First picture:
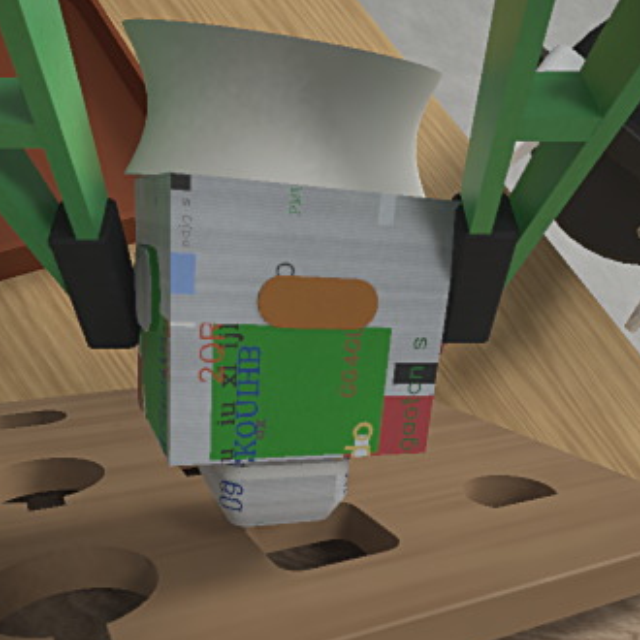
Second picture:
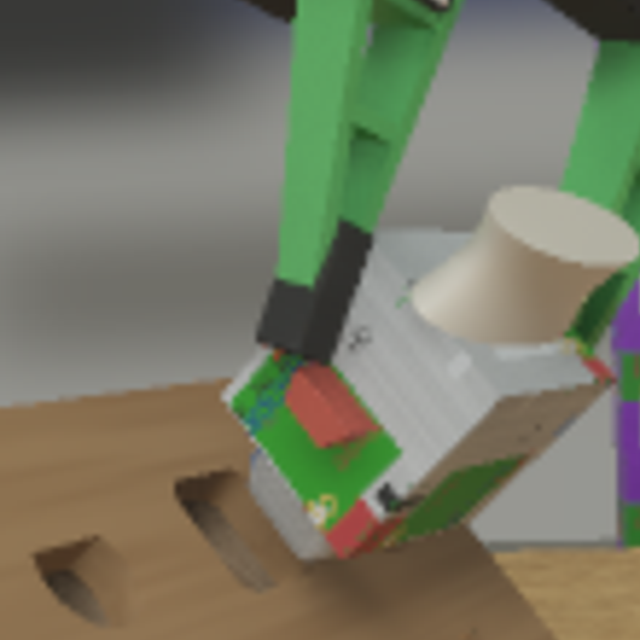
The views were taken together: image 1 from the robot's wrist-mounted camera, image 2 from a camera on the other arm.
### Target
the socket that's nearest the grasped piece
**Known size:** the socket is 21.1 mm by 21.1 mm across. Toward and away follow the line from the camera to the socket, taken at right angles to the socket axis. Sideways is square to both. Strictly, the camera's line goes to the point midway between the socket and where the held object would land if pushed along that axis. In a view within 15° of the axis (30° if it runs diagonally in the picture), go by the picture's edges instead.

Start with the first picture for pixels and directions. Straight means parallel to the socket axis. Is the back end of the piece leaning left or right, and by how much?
Right, 5.1°
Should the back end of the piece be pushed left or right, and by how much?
Left, 5.1°
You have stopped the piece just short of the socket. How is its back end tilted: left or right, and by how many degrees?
Right, 5.1°
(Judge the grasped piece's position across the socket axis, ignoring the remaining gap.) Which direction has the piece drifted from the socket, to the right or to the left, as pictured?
It has drifted to the left.
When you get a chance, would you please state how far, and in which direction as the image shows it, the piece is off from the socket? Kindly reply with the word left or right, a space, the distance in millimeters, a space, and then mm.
left 7.9 mm
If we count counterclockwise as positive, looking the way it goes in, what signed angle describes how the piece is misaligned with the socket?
-4.2°
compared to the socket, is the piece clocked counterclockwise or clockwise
clockwise
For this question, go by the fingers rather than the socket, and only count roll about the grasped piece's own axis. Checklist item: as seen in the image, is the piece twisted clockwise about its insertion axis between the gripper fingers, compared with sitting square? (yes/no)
No
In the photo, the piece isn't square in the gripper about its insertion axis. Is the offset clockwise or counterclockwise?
Counterclockwise
